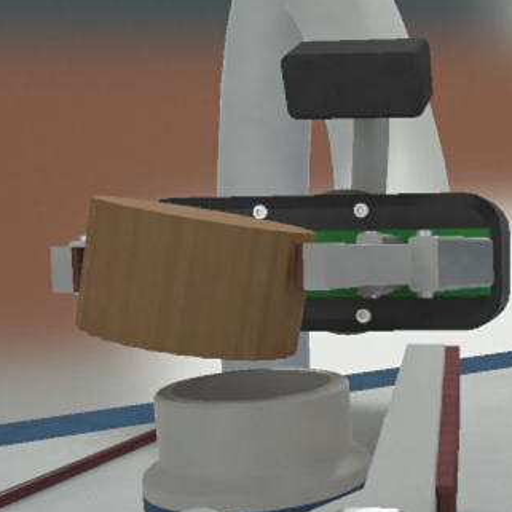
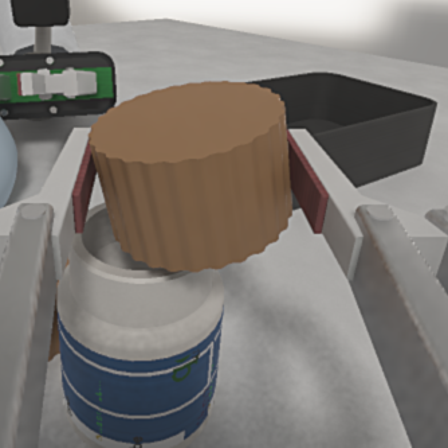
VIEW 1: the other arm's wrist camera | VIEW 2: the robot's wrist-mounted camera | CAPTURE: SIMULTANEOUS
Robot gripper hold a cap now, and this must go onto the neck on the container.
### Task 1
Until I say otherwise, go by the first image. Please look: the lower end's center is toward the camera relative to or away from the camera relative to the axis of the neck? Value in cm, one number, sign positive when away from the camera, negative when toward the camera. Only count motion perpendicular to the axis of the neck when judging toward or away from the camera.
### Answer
1.06
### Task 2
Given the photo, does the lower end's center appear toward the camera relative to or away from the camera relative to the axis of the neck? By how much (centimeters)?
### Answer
away, 1.06 cm
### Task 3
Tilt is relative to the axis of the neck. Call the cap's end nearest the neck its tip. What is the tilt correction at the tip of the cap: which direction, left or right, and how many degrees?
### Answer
Right, 12°
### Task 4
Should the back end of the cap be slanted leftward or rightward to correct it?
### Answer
It should be slanted leftward.
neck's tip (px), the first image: [253, 384]
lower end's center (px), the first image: [189, 336]
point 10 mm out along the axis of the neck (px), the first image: [249, 342]
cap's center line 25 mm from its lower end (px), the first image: [204, 233]
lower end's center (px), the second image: [200, 209]
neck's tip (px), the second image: [142, 231]
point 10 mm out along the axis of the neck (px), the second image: [142, 202]
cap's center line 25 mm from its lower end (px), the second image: [186, 130]
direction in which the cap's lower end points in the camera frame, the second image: [0.18, 0.90, 0.39]
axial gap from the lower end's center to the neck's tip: 1.09 cm
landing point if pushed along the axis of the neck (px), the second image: [198, 241]
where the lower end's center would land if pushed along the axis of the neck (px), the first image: [193, 381]
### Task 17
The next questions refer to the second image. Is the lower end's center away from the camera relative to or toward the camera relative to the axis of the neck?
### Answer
toward
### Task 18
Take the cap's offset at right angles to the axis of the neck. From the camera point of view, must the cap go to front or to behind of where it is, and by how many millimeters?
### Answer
To behind, 3.8 mm
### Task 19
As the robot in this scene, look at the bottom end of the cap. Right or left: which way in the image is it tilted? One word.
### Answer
right
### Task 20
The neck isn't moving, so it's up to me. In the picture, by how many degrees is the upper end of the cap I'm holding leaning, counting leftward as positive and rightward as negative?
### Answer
12°
